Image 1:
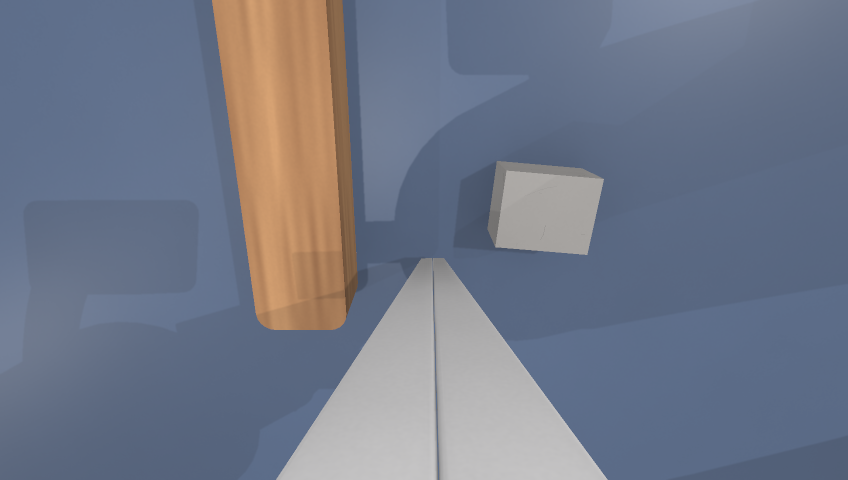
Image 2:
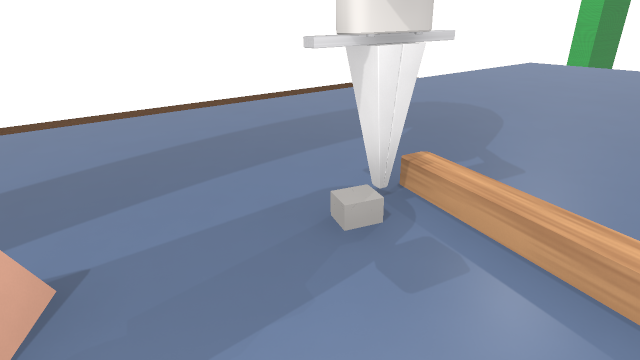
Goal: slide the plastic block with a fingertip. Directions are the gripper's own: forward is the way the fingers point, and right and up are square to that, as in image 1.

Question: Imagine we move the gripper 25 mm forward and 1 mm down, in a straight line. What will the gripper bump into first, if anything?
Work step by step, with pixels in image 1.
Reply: Path of the gripper's tip: (432, 269) to (432, 243)
Height above the table: 7 mm to -17 mm
After 9 mm, a finger hits the table at (440, 270).
Answer: The table

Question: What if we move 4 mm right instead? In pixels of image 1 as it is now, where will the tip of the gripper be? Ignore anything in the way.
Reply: (445, 269)

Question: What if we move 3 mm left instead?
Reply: (424, 270)
